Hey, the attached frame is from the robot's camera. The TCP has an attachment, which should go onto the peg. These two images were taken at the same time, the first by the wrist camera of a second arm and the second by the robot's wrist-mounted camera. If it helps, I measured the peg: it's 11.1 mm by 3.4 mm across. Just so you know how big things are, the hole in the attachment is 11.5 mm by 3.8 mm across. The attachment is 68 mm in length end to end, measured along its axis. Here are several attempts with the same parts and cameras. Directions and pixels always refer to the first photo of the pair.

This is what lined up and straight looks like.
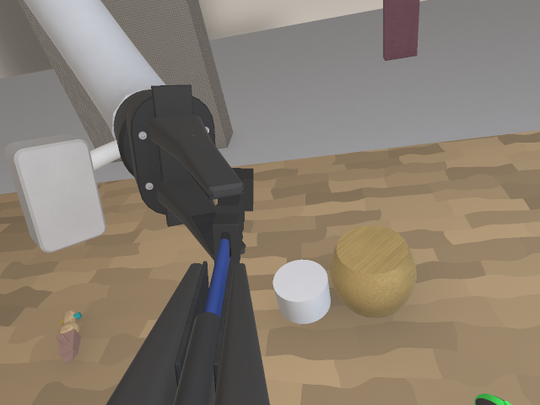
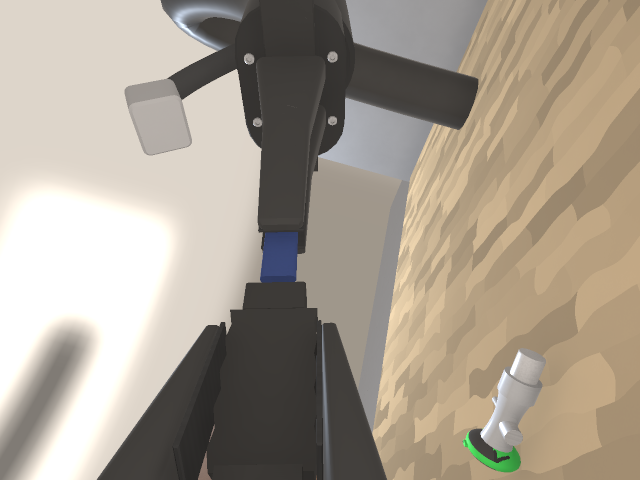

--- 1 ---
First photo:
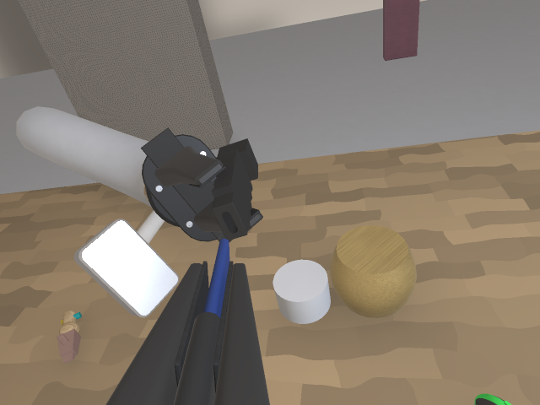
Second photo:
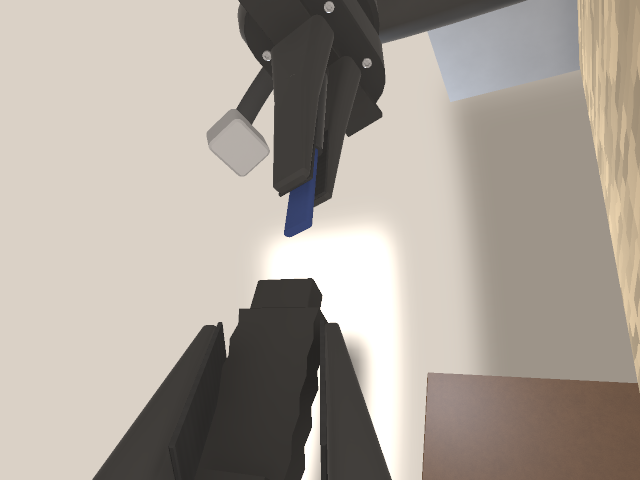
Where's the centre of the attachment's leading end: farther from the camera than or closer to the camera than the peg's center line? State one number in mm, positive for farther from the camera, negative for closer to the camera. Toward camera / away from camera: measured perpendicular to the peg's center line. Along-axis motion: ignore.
0
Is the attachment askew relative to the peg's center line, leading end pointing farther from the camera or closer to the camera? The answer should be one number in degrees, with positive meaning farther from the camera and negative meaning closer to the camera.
8
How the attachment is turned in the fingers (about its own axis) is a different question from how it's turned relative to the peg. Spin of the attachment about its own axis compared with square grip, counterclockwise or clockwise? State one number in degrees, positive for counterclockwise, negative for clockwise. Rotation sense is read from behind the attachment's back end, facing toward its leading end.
17
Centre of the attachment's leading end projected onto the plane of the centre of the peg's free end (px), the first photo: (224, 252)
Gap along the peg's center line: 24 mm

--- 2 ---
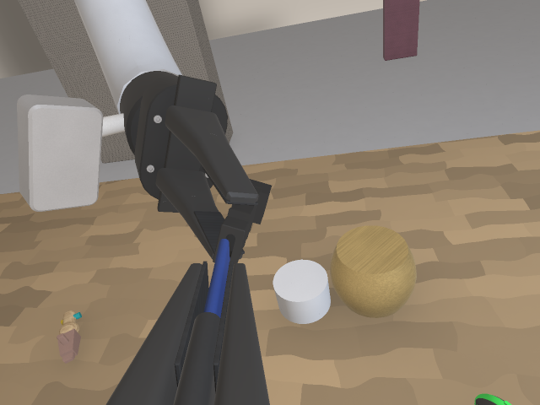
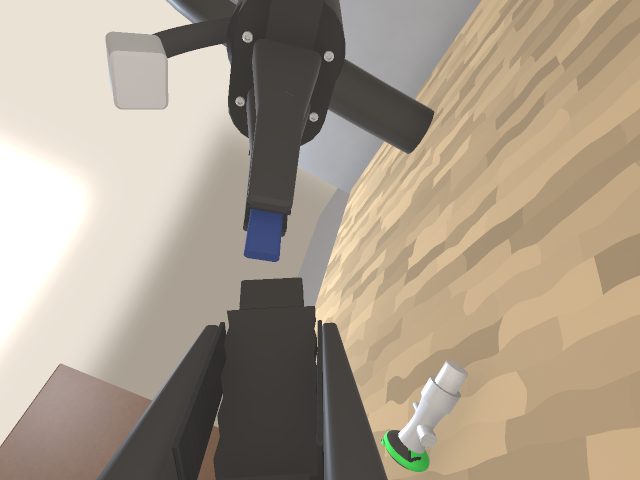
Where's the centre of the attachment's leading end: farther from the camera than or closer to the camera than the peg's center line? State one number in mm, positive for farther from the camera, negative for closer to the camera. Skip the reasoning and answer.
4
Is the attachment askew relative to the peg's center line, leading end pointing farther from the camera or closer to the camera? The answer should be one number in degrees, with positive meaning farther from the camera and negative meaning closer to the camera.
-3
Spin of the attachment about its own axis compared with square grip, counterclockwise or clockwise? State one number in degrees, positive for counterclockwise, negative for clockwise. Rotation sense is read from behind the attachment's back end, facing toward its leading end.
0
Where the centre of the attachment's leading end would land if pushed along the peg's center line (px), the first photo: (225, 262)
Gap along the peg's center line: 11 mm

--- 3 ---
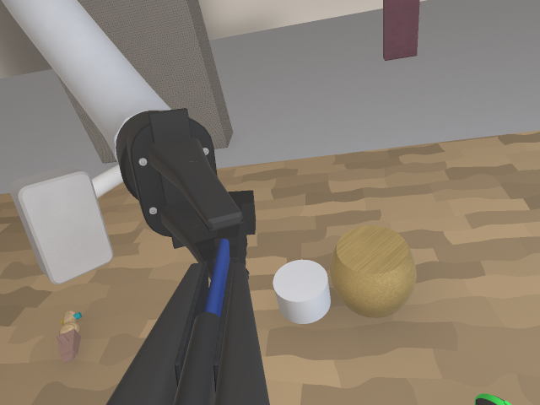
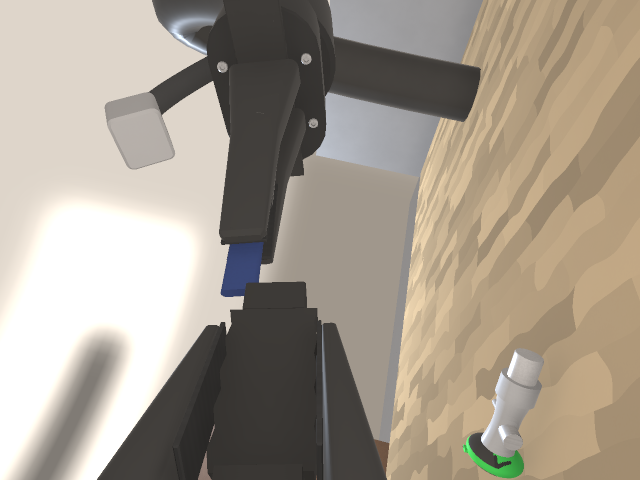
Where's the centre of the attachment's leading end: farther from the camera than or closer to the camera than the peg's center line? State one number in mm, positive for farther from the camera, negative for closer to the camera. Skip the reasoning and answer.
11
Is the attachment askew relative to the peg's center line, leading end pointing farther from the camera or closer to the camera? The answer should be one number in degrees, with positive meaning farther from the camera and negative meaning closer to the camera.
0
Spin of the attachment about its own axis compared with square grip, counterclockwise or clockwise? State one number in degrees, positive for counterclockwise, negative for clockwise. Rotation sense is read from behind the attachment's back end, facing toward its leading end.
0
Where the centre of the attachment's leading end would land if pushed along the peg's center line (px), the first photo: (227, 278)
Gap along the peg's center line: 0 mm

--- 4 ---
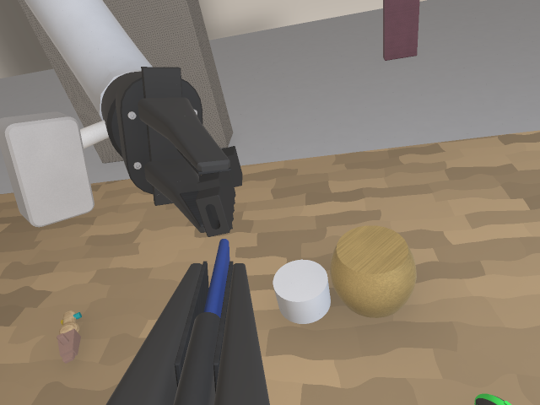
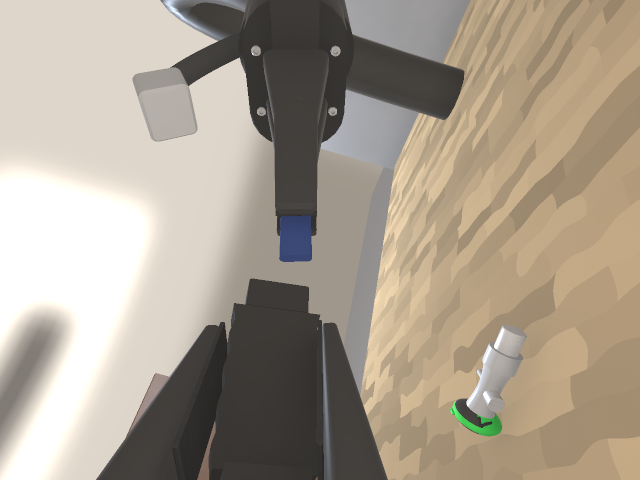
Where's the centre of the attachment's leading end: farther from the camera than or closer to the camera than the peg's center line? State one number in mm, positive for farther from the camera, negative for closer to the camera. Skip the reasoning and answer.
-4
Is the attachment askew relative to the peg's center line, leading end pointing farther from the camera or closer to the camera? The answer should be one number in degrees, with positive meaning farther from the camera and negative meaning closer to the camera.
1
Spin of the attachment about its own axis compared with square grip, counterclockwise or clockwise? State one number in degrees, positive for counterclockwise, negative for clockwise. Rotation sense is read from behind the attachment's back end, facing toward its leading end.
-15
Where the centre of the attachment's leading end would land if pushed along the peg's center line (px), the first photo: (206, 239)
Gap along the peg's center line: 19 mm
